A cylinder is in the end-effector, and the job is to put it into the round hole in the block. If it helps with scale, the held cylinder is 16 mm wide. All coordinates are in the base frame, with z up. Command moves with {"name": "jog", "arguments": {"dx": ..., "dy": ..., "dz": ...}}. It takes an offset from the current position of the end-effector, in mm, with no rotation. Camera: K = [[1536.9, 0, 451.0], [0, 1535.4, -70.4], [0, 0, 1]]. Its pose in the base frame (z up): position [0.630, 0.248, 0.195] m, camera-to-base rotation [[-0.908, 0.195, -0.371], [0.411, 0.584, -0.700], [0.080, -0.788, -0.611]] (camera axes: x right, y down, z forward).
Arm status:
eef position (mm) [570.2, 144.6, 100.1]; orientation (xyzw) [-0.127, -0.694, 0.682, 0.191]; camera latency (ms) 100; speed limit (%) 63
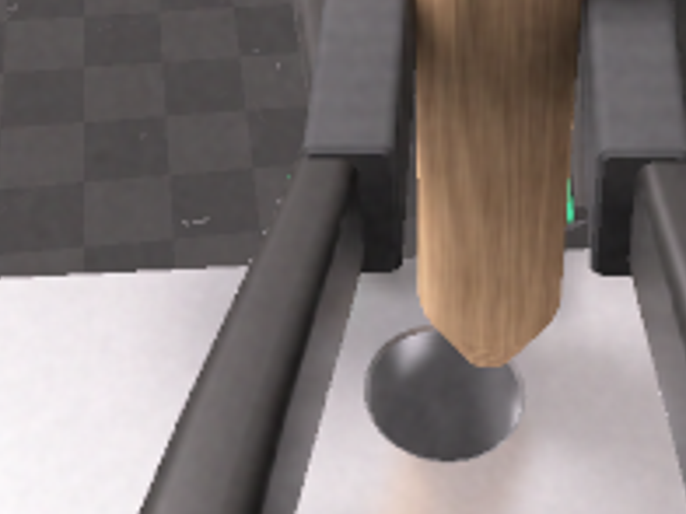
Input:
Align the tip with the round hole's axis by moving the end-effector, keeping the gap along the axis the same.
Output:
{"name": "jog", "arguments": {"dx": 5.5, "dy": 0.8, "dz": 0.0}}

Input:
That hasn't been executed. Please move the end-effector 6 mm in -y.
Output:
{"name": "jog", "arguments": {"dx": 0.0, "dy": -6.0, "dz": 0.0}}

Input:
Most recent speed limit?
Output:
63%
